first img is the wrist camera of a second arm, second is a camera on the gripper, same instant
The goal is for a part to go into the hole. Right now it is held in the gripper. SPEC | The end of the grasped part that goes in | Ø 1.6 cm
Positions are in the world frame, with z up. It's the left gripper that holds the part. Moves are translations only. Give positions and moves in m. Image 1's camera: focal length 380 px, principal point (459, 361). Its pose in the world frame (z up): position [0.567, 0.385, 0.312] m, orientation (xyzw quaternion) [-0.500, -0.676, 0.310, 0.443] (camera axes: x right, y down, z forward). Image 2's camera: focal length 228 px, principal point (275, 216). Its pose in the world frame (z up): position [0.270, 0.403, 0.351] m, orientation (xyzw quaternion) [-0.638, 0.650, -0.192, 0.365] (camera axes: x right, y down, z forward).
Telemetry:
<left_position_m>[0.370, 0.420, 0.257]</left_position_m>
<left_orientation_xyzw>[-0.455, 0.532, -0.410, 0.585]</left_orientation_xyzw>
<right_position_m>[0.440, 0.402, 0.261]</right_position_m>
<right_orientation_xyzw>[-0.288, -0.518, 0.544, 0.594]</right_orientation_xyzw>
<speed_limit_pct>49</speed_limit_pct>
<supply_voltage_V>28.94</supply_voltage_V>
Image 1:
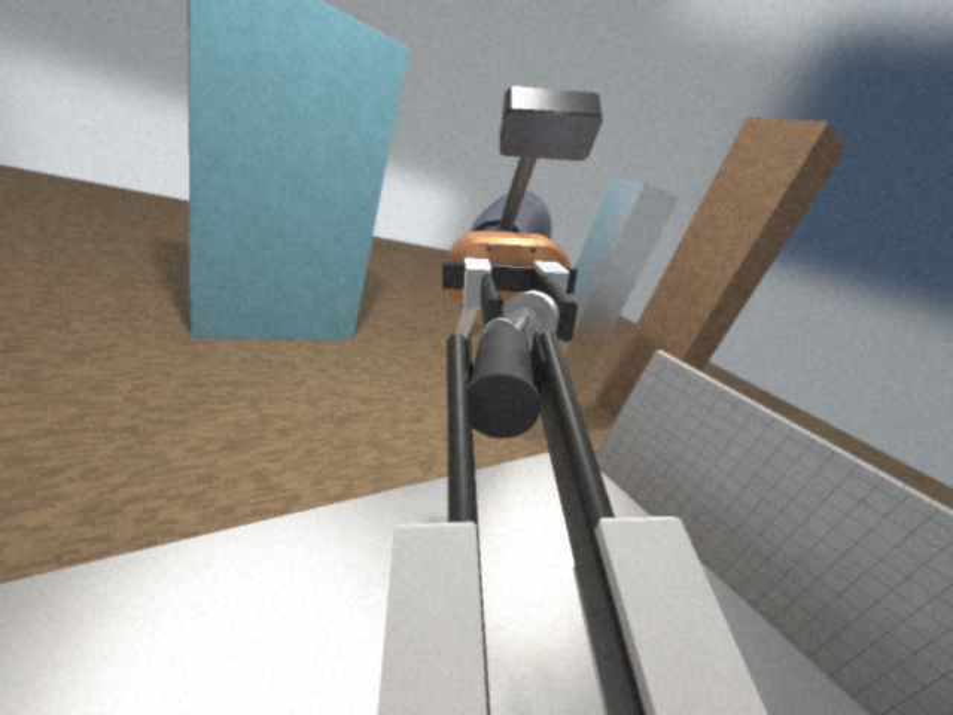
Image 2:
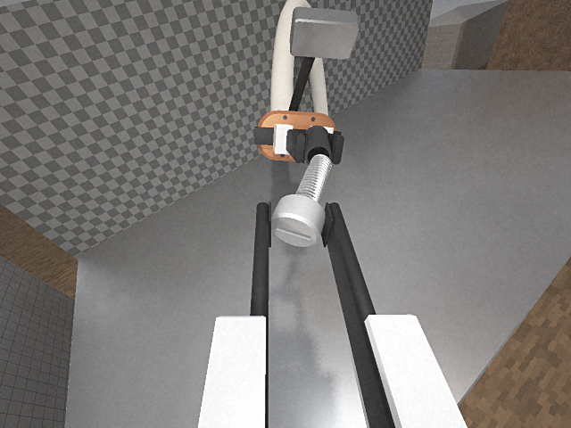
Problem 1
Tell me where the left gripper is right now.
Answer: [0.370, 0.420, 0.257]

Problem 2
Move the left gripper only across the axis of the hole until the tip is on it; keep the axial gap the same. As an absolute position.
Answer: [0.370, 0.422, 0.257]
